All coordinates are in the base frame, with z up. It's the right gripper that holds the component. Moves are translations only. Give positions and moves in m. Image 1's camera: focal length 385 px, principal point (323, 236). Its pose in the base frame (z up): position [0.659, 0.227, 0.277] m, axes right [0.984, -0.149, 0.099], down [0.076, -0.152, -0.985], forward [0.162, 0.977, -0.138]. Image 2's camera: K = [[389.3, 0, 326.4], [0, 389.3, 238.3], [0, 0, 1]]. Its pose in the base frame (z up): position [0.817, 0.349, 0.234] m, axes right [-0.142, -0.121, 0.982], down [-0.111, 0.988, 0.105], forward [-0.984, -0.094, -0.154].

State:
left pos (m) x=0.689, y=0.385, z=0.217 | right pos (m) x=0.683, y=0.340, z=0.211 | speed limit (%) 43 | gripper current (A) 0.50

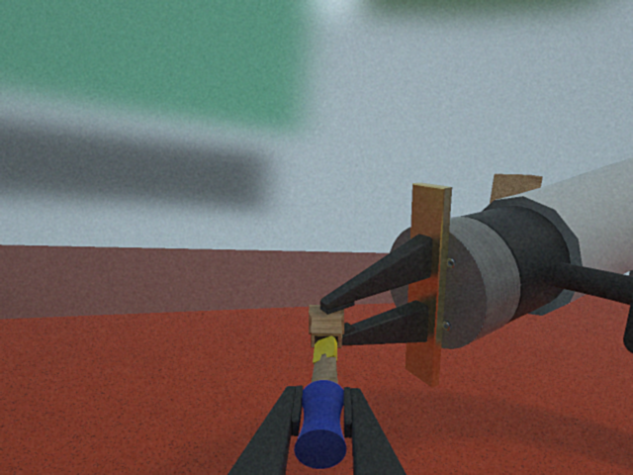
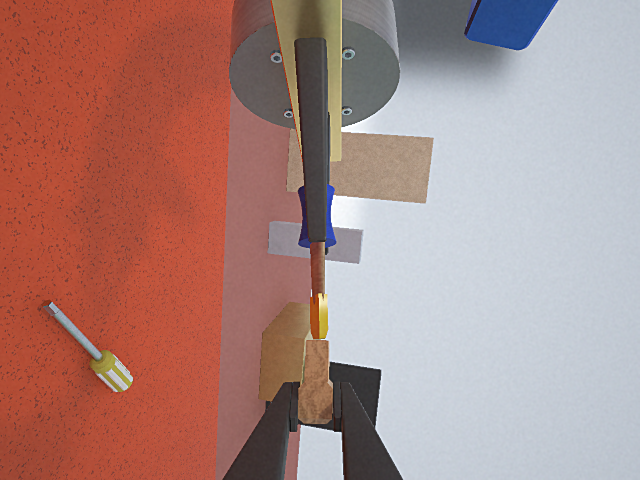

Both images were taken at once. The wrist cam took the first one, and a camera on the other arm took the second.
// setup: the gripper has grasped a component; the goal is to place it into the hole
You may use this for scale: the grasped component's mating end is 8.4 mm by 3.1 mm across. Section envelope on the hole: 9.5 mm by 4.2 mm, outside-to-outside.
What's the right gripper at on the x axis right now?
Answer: 0.683
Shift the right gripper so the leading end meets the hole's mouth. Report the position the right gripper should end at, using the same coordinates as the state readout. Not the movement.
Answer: x=0.683, y=0.340, z=0.211
